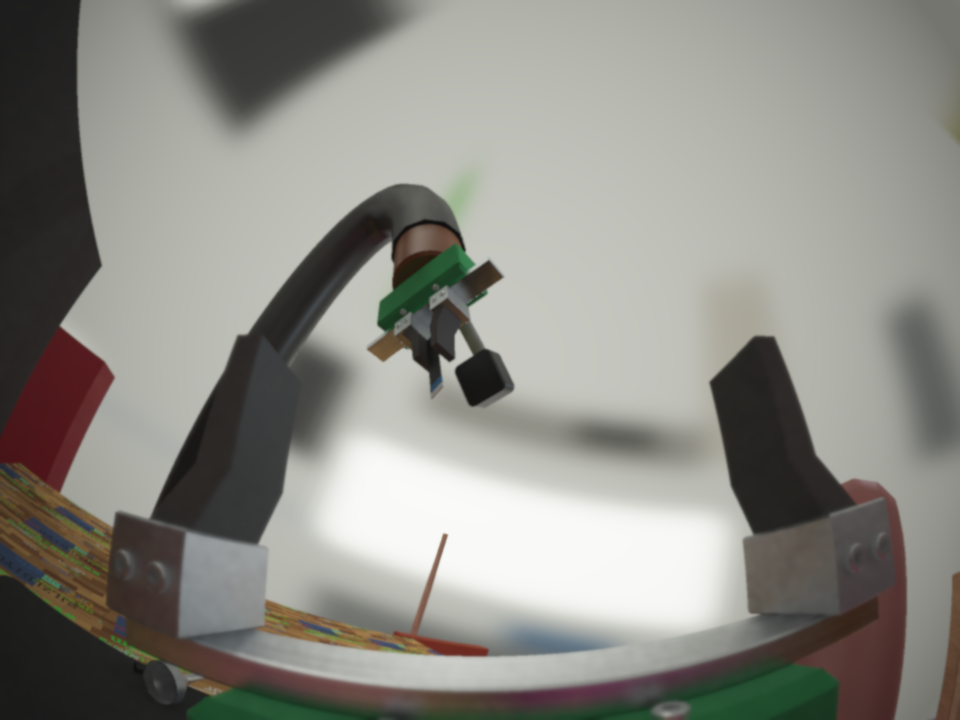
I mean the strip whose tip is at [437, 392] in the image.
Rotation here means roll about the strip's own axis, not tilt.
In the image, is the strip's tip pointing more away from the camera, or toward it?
Toward
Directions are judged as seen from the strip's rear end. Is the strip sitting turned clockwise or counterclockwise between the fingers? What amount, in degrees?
Clockwise, 16 deg
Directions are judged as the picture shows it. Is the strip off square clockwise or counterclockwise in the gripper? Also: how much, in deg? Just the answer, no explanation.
Counterclockwise, 16 deg
